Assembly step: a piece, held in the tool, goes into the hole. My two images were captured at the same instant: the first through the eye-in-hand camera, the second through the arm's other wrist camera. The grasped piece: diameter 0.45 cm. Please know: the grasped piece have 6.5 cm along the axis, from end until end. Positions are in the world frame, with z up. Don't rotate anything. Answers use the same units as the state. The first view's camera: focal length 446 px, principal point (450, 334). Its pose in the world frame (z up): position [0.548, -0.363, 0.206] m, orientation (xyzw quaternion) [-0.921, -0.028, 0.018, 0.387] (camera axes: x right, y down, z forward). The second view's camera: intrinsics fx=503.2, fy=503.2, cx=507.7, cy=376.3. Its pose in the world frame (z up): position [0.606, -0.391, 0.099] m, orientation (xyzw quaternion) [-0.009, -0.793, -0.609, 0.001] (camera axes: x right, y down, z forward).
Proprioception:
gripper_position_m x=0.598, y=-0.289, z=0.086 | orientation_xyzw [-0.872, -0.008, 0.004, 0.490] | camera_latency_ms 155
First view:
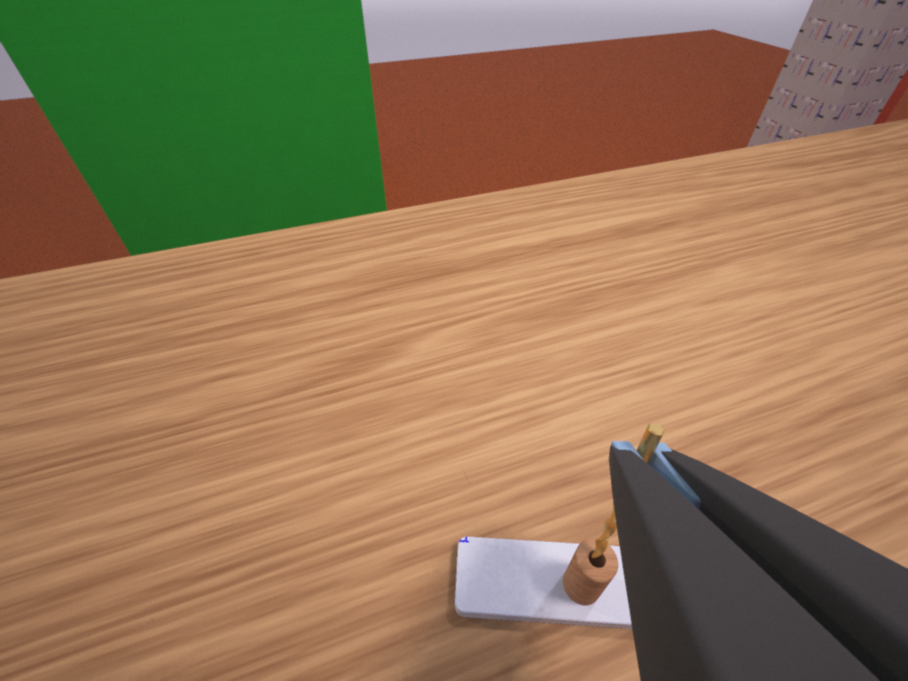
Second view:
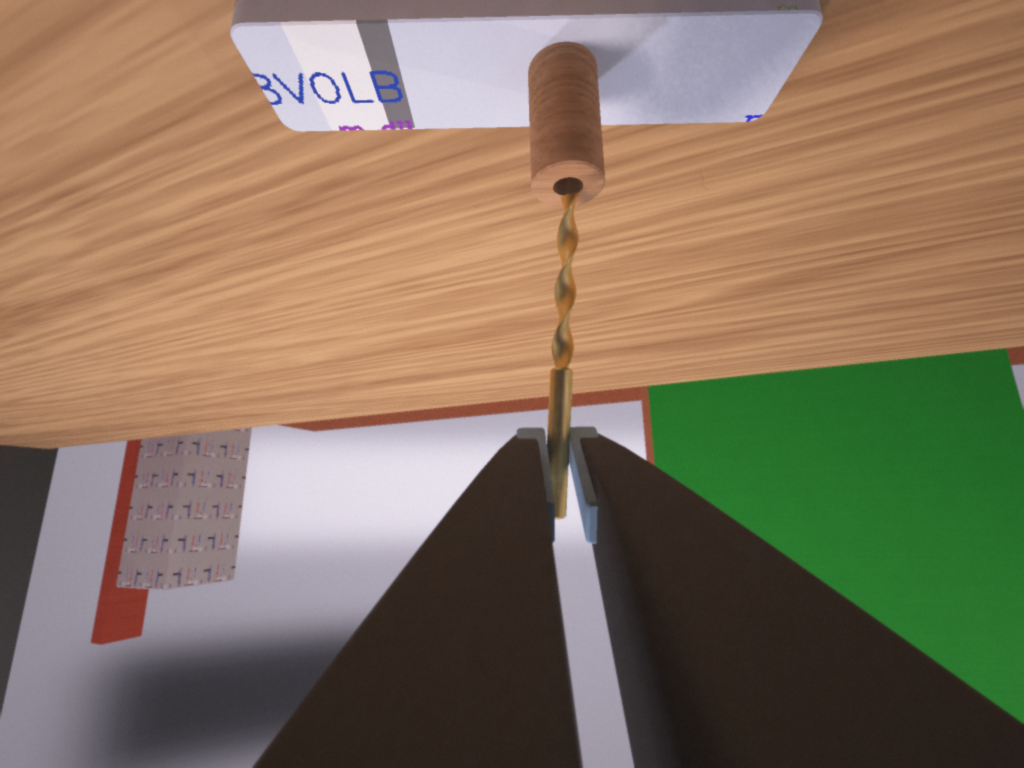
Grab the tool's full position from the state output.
x=0.598, y=-0.289, z=0.086
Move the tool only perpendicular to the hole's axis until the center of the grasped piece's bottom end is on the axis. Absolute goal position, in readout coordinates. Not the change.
x=0.598, y=-0.290, z=0.086
